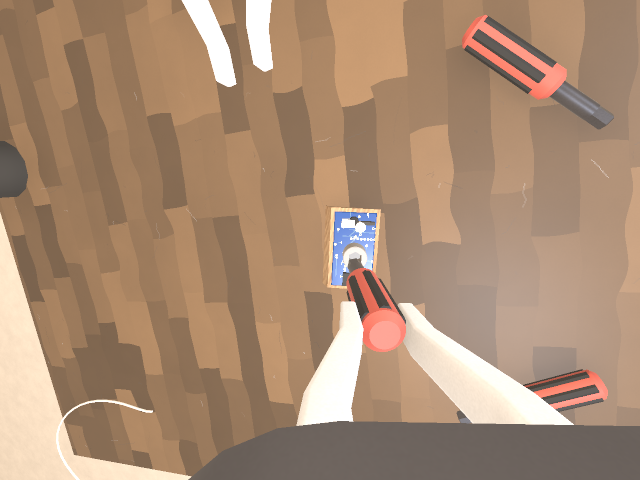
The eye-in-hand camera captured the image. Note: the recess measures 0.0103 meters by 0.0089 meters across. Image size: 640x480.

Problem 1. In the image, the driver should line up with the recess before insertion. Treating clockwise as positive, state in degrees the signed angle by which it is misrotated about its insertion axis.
+12°

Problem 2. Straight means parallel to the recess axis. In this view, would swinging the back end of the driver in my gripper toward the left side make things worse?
No

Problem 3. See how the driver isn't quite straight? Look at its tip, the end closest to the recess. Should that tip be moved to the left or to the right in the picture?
Right

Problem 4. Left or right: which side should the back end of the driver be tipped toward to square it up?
Left

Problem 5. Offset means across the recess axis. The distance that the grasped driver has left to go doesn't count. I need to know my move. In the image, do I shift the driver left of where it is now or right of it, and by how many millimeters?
Right of it, 1.3 mm
